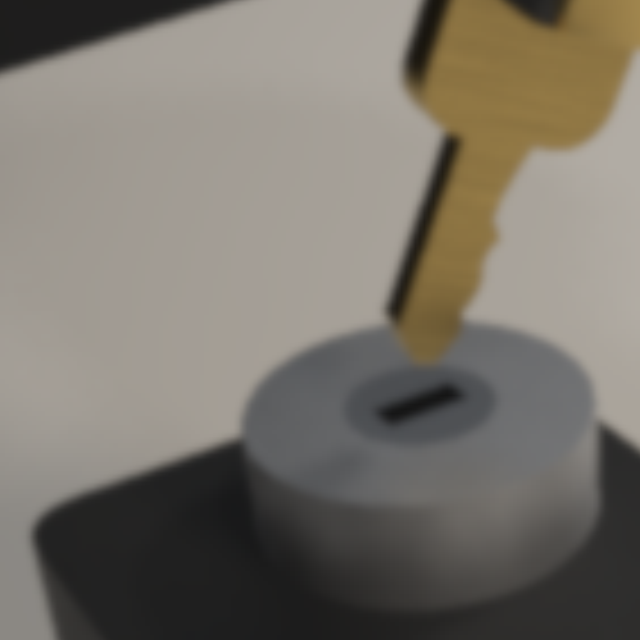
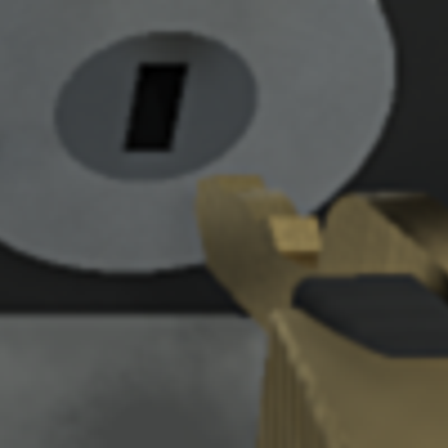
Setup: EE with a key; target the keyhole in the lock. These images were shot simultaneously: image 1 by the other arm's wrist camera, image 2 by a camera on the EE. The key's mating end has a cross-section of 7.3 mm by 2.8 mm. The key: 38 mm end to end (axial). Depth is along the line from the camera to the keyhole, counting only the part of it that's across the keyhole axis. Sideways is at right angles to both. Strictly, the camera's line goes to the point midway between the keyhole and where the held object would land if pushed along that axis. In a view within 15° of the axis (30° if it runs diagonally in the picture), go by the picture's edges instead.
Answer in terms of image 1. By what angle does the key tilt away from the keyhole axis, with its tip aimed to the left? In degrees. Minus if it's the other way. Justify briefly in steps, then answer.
Tip at [417, 354]
20 mm back along its center line: [495, 133]
If it were straight, that would be at [397, 128]
The difference has a component of 97.8 px to the right
At about 12.87 px/mm, that's 97.8 / 12.87 = 7.6 mm
Its rear end leans asin(7.6 / 20) = 22° that way, so its tip points to the left
Answer: 22

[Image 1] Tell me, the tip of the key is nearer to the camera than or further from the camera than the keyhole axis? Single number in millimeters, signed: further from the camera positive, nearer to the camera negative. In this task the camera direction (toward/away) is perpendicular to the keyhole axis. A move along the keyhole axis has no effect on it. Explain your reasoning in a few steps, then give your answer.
Image 1: tip at [417, 354], keyhole at [420, 404]
Image 2: tip at [217, 195], keyhole at [155, 108]
Let g be the gap along the axis, d the offset away from image 1's camera, and s the offset to the right in image 1
s ≈ 0.1 mm
In image 1 it looks 4.1 mm out along the axis: 0.86 g + 0.52 d = 4.1
In image 2 it looks 6.4 mm out along the axis: 0.66 g - 0.54 d - 0.52 s = 6.4
Solving: g = 6.9 mm, d = -3.5 mm
Answer: -3.5

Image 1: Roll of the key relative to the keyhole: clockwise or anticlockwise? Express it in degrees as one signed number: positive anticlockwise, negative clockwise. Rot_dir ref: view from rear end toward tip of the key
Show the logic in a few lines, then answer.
Across its tip, its midline runs from [406, 353] to [428, 355]
Matched to the keyhole, that would run from [406, 354] to [428, 354]
So it's rolled about 2° clockwise
Answer: -2

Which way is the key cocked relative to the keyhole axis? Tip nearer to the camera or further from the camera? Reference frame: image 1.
nearer
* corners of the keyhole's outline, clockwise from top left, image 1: [371, 411], [449, 382], [468, 397], [390, 427]
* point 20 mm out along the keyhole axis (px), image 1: [401, 192]
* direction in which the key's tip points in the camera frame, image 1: [-0.36, 0.85, 0.38]
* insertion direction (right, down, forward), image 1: [0.00, 0.85, 0.53]
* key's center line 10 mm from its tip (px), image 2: [275, 254]
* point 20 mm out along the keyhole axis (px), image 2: [209, 326]
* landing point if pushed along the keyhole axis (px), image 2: [197, 125]
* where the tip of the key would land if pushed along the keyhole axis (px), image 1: [423, 424]

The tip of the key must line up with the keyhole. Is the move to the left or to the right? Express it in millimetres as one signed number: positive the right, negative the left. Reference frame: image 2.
-2.4

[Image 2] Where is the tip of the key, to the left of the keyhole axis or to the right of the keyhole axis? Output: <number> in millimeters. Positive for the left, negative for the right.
-2.4
